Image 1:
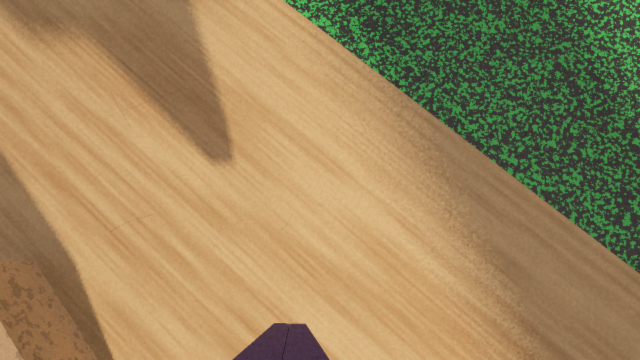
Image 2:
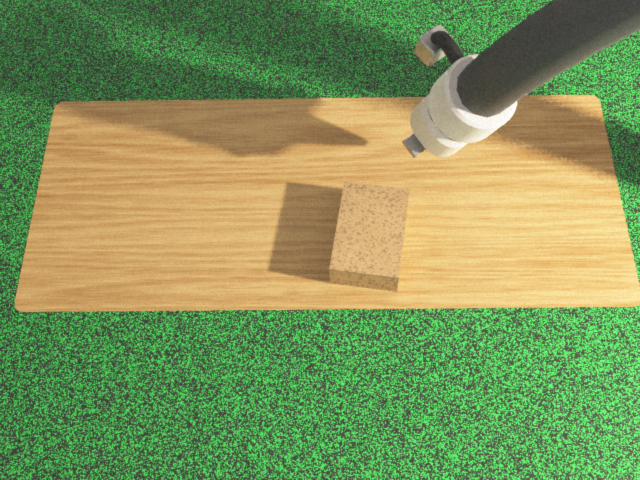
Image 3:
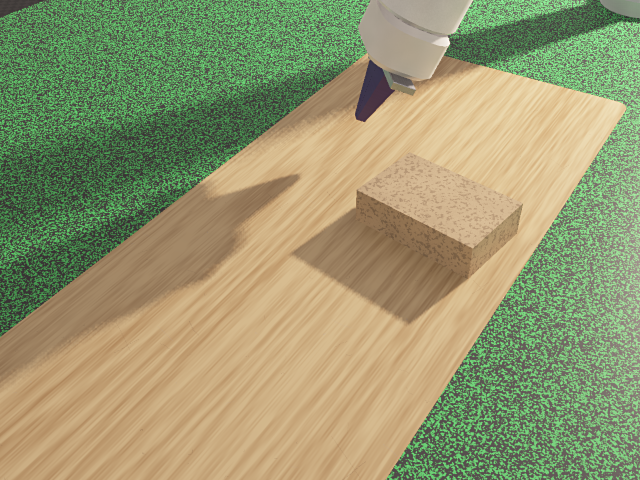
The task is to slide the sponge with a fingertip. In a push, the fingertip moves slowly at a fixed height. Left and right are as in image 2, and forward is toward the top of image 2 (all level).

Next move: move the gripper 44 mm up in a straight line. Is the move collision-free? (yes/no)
yes
